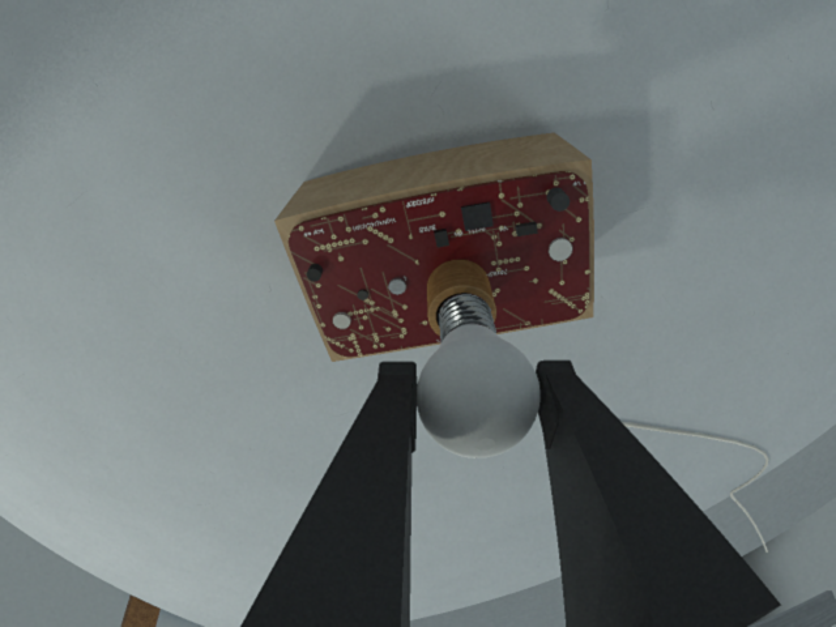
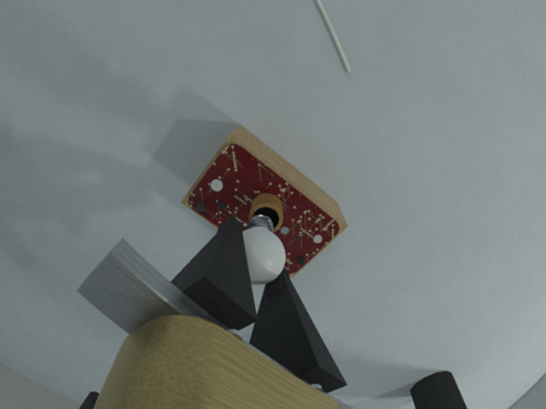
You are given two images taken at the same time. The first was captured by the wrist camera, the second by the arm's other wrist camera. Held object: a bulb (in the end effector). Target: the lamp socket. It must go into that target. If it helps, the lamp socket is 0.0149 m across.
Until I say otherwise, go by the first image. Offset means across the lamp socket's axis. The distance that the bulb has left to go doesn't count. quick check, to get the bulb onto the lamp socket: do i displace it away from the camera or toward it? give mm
away from the camera, 3.2 mm

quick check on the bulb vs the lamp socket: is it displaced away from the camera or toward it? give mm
toward the camera, 3.2 mm

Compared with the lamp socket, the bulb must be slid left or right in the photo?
Left

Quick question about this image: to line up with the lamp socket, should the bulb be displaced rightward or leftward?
It should be displaced leftward.

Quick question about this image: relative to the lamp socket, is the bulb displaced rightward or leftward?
It's displaced rightward.
